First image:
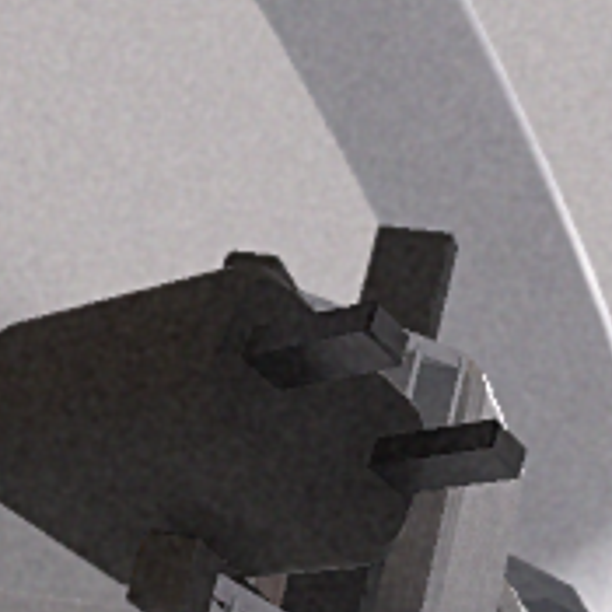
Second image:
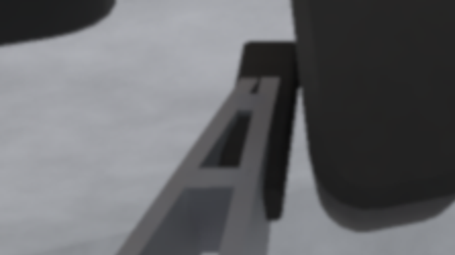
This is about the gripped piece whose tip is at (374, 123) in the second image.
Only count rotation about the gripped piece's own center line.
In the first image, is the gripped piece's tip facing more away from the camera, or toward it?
Toward
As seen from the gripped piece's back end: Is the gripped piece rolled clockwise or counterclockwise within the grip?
Counterclockwise
